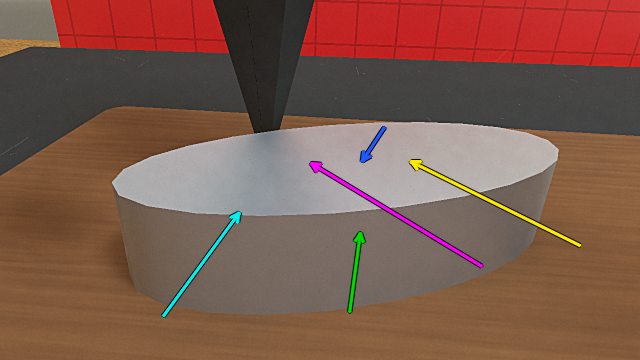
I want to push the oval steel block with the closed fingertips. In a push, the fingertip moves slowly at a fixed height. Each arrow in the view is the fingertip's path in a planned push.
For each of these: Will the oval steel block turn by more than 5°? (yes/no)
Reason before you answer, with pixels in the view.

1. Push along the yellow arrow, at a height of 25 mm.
Center of mass: [356, 202]
Path: [579, 245] to [411, 161]
Looking along the push, its line passes 50 mm right of the center of mass.
Pushing on the right turns it counterclockwise.
Answer: yes
